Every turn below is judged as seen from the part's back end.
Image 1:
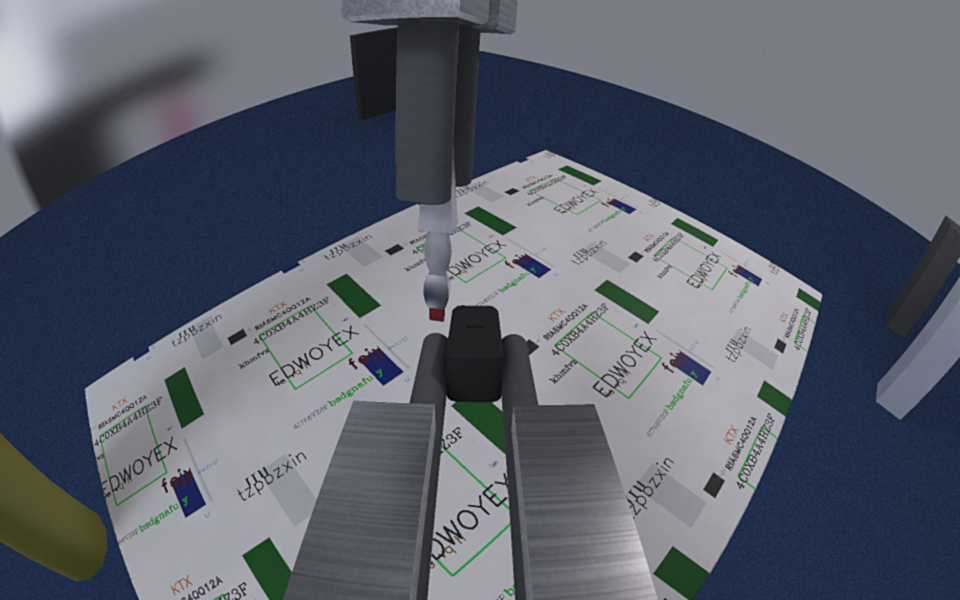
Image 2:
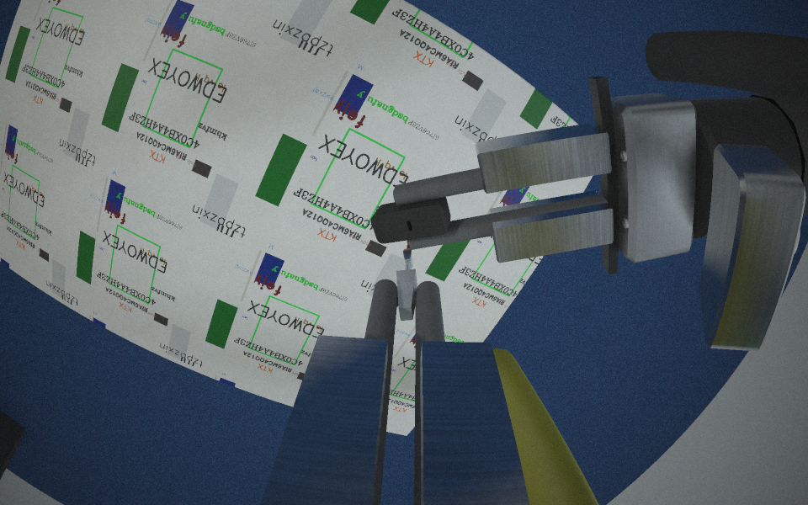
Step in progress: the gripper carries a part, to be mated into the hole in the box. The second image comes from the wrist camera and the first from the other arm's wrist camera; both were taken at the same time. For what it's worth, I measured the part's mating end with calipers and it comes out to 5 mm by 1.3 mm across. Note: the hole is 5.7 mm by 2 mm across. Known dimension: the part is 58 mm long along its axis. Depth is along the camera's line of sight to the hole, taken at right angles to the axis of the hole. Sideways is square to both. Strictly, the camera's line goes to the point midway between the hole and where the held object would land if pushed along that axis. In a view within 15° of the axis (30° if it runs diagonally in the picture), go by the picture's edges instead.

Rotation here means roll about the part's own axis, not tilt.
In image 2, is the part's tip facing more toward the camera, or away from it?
away
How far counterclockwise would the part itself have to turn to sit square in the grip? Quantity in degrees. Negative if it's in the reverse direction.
-9
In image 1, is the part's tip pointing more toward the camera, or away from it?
away
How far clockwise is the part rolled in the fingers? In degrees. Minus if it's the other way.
-9
